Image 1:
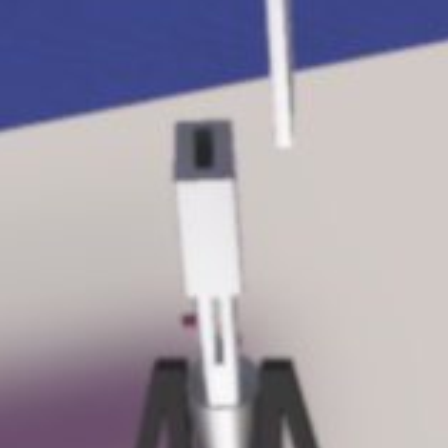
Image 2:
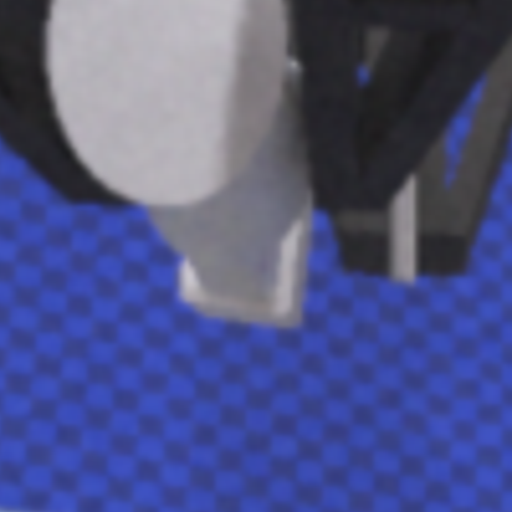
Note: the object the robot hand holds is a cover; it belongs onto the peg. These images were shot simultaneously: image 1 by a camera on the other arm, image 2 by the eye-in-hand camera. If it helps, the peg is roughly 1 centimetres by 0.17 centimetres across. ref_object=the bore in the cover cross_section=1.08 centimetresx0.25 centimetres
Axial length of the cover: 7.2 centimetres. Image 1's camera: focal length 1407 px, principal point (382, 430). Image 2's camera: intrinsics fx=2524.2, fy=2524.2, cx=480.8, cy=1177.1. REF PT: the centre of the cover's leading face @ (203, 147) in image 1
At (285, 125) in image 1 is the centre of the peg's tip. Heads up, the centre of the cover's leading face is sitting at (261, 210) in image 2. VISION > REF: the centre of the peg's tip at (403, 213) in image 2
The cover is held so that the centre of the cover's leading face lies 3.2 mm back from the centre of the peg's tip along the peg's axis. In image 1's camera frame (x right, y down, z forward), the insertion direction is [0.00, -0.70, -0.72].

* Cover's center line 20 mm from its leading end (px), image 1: (215, 285)
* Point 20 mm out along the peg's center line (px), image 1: (293, 254)
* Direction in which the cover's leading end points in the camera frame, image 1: [0.00, -0.78, -0.63]
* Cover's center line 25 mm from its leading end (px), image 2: (238, 169)
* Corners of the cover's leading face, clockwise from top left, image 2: (222, 87), (325, 102), (300, 329), (199, 315)
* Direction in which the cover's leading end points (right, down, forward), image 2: [-0.02, -0.27, 0.96]
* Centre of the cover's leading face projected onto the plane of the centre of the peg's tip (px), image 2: (264, 208)
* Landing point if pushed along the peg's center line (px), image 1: (201, 125)
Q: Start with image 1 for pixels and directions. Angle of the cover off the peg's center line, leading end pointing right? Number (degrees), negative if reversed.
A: 1
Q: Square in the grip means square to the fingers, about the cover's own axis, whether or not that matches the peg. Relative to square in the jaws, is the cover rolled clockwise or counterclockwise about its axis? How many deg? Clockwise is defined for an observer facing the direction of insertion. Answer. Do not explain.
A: 6° clockwise
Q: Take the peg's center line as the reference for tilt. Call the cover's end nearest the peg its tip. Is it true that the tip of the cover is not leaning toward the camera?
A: Yes
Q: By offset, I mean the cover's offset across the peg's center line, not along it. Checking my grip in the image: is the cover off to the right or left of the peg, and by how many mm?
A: Left, 10.2 mm
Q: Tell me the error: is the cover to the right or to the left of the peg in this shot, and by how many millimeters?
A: To the left, 10.2 millimeters
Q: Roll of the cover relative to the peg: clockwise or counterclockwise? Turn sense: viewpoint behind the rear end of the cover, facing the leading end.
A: Clockwise
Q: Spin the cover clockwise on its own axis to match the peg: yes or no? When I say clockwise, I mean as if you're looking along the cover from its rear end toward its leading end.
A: No
